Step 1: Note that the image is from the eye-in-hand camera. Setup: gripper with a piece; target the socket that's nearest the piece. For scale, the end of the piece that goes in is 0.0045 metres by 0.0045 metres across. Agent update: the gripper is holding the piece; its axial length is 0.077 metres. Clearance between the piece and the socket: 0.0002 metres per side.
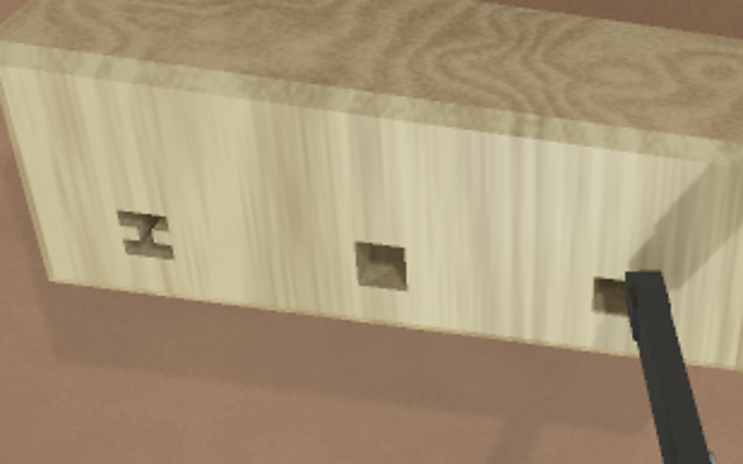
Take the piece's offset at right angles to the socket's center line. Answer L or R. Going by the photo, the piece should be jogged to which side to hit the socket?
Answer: L
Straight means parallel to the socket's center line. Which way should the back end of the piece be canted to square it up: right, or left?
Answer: It should be canted left.
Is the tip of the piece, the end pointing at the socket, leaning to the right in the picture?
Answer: No
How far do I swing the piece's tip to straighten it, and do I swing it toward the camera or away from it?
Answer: 5.6°, toward the camera
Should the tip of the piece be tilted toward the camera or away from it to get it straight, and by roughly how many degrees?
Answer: Toward the camera, 5.6°
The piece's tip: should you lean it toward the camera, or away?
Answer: toward
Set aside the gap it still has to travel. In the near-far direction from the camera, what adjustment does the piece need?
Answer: Move it farther from the camera.
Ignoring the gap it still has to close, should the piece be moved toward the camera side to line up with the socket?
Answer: No
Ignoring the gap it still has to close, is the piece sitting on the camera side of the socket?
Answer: Yes
